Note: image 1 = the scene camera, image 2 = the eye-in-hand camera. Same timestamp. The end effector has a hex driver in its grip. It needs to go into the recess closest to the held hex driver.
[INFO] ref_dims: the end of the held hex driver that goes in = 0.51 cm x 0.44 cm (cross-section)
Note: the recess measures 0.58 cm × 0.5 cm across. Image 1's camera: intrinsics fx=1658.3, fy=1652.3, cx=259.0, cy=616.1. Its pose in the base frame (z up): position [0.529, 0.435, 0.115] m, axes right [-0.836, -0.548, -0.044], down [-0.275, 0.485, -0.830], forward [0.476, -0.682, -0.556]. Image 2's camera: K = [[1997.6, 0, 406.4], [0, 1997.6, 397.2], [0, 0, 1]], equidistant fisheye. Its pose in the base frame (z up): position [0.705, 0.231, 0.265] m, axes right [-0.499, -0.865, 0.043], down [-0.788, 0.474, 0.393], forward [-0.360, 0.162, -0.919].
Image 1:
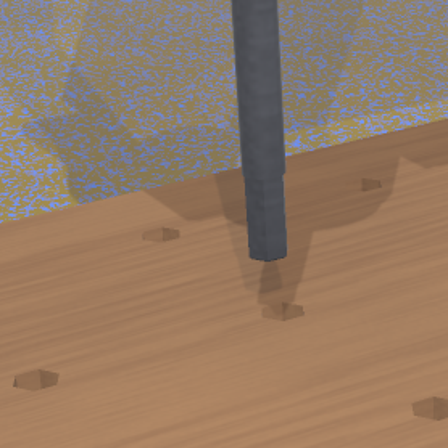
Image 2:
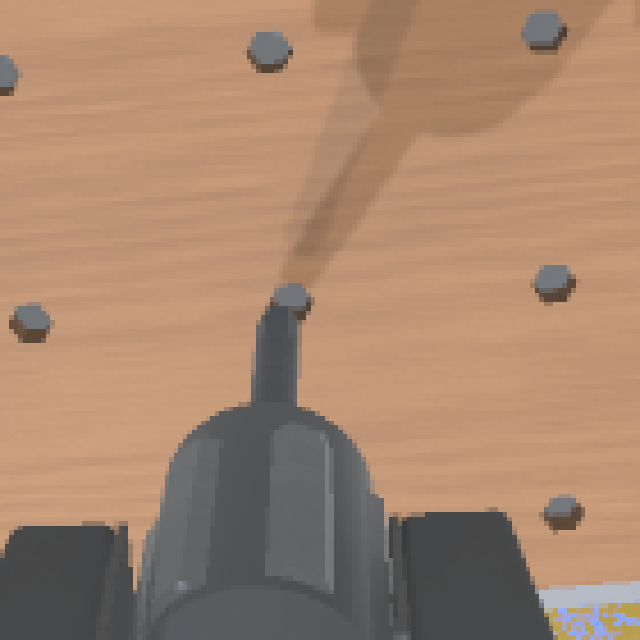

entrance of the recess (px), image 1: (282, 311)
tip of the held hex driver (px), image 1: (268, 255)
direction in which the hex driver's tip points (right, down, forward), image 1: [0.06, 0.84, 0.54]
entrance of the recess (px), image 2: (291, 303)
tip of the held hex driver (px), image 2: (278, 323)
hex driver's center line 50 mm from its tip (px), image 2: (268, 497)
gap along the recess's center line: 7 mm
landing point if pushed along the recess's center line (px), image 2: (279, 301)
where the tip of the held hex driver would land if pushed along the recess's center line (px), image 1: (271, 313)

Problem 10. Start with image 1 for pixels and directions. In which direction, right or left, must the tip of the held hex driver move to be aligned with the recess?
right

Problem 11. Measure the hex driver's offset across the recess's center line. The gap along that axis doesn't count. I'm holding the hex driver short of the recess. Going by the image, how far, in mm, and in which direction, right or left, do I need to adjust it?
1 mm, right

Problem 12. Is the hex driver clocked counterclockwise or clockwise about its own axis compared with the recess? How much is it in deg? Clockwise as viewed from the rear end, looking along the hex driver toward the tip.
clockwise, 3°

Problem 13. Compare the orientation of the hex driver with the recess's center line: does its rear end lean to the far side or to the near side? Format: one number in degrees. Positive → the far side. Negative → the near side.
1
